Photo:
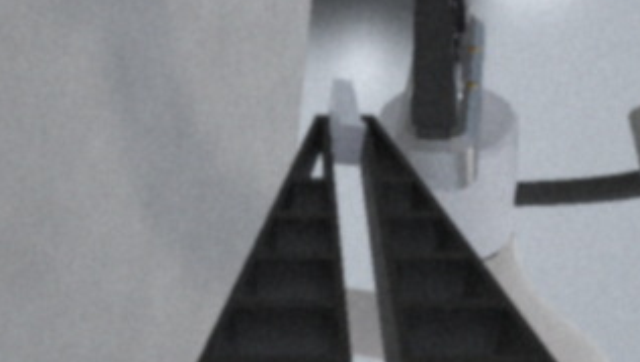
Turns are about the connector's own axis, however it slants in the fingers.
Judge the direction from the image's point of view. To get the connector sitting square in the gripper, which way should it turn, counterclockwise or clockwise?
Counterclockwise

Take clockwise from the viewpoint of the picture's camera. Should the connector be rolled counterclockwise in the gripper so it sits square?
Yes
